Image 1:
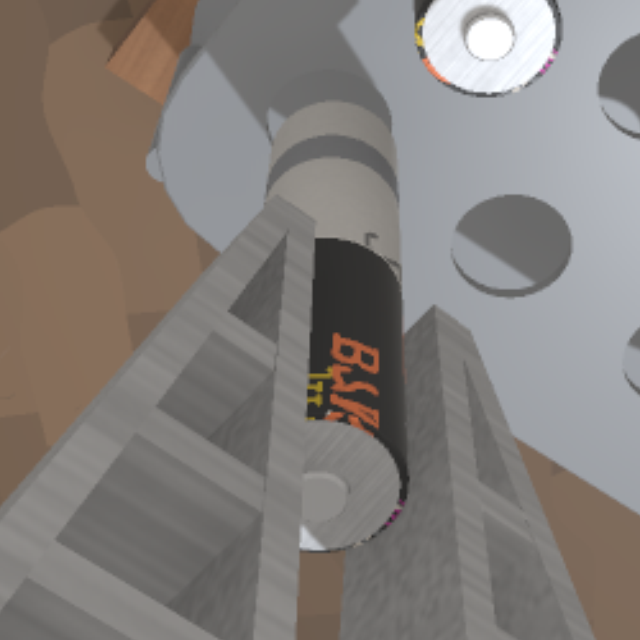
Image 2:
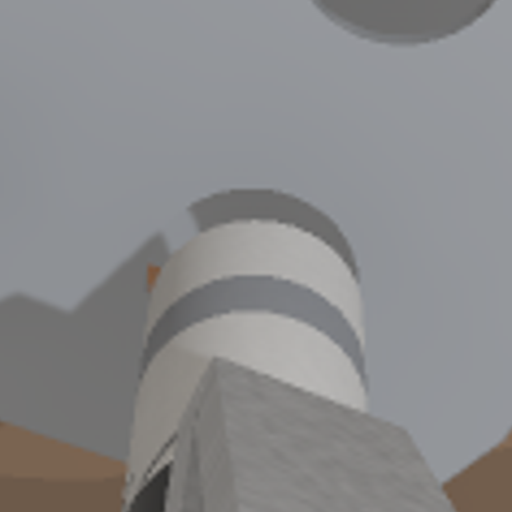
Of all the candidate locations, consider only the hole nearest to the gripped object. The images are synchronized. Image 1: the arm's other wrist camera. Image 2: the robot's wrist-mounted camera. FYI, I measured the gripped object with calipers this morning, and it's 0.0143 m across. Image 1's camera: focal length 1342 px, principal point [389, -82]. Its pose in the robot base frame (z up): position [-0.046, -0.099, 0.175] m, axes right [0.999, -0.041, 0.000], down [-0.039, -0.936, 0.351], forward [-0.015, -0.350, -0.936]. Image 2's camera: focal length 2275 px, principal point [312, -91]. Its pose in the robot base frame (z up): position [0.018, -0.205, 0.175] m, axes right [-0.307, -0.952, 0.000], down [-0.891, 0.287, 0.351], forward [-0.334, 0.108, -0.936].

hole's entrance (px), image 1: [329, 125]
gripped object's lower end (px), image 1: [334, 155]
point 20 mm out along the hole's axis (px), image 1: [321, 222]
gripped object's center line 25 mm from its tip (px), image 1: [327, 291]
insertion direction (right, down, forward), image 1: [0.00, -0.35, 0.94]
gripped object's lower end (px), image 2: [255, 312]
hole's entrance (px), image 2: [251, 282]
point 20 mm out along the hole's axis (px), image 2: [243, 446]
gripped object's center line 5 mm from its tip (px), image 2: [254, 351]
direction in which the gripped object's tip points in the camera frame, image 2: [0.00, -0.34, 0.94]
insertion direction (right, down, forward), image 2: [0.00, -0.35, 0.94]
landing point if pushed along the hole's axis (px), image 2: [257, 271]
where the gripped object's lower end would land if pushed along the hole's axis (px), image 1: [336, 130]
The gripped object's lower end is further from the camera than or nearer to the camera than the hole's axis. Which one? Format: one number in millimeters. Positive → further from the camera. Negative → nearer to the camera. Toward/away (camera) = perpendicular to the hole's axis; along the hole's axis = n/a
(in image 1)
0.6
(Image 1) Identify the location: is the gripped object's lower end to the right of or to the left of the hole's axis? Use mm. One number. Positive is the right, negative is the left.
0.8
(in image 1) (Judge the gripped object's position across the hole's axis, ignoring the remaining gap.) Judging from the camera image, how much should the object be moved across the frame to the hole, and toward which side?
0.8 mm toward the left
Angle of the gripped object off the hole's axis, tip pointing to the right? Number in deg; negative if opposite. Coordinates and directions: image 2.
0
